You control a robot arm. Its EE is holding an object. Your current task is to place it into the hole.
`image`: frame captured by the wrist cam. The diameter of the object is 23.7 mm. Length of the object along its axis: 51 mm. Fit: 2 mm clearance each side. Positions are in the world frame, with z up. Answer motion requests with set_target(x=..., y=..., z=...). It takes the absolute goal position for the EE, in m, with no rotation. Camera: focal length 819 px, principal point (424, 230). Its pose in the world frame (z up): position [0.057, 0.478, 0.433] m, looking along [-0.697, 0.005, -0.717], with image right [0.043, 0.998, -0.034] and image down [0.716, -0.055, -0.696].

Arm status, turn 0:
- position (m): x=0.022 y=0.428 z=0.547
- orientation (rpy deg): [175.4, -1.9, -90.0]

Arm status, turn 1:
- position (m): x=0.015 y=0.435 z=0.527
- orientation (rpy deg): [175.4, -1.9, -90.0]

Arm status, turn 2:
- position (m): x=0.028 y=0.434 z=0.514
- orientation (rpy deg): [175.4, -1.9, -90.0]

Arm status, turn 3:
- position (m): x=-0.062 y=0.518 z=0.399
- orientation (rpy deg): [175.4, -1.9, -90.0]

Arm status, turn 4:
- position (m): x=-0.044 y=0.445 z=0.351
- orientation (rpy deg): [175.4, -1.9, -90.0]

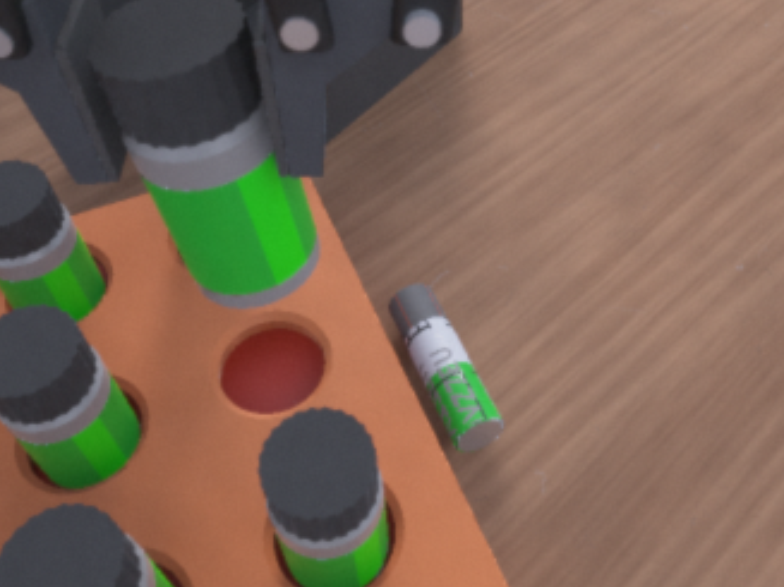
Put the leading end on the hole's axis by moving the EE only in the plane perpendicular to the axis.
set_target(x=-0.061, y=0.437, z=0.353)
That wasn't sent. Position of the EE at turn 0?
x=0.022 y=0.428 z=0.547
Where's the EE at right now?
x=-0.044 y=0.445 z=0.351
